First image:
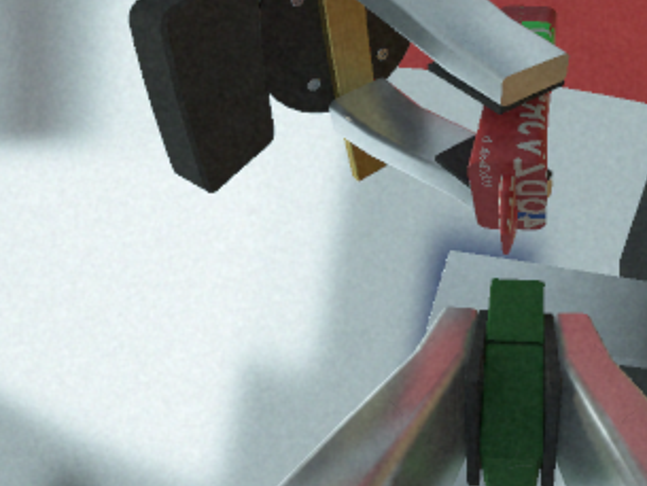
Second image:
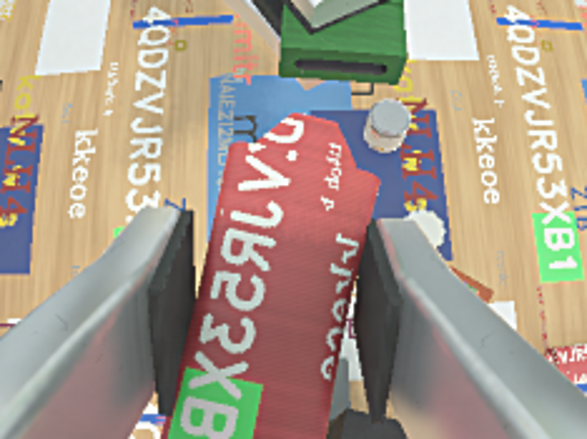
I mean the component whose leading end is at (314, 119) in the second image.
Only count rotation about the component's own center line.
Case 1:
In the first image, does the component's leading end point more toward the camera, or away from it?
toward

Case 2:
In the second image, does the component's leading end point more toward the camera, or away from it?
away
